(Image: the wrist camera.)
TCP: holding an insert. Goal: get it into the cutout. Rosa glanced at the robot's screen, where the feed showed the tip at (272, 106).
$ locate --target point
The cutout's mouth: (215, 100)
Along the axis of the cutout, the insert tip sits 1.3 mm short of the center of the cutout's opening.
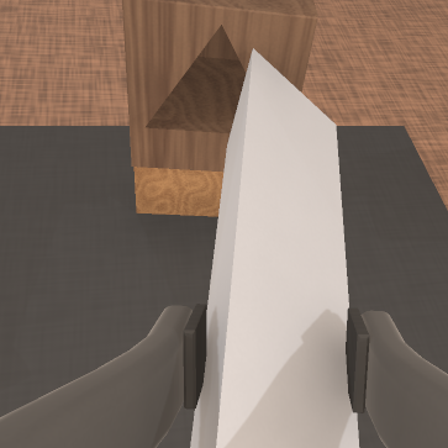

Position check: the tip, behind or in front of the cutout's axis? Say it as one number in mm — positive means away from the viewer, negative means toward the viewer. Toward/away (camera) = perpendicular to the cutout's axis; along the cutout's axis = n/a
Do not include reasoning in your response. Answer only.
2.6
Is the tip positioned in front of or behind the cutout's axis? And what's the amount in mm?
2.6 mm behind
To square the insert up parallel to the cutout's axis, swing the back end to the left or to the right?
right
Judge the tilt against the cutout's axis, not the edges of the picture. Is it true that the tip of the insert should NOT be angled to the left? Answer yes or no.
no
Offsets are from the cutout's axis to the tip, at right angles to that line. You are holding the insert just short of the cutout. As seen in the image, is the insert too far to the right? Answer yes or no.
Yes
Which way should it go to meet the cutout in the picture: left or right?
Left
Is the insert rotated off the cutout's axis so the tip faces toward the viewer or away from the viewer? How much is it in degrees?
1° away
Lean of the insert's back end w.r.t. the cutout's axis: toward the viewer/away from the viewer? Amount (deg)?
1° toward
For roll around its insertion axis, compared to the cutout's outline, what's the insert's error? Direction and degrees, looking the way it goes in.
Counterclockwise 23°
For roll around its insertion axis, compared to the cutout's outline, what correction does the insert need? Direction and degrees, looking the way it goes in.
Clockwise 23°
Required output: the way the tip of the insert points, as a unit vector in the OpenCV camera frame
[0.02, -0.77, 0.64]
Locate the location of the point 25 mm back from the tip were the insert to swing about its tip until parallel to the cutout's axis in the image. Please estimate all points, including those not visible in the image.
(279, 162)
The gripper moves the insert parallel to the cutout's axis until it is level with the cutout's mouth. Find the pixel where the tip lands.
(271, 104)
